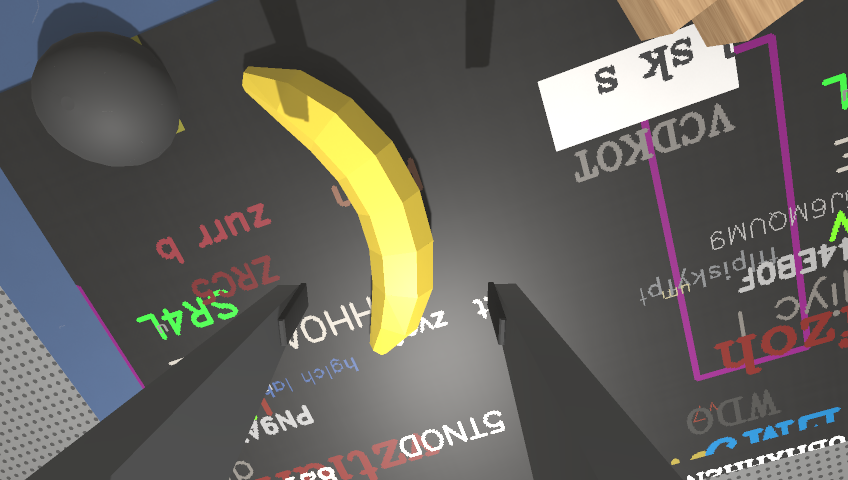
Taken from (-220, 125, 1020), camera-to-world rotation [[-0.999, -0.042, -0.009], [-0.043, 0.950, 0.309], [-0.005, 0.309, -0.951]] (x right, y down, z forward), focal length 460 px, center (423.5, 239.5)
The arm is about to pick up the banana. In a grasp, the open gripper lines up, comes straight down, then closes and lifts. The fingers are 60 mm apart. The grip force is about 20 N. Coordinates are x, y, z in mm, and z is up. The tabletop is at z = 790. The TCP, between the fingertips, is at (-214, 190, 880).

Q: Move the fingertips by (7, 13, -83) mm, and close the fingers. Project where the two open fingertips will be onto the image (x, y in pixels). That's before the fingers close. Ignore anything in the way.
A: (335, 249) and (451, 248)

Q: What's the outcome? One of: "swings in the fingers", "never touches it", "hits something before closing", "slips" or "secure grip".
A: secure grip
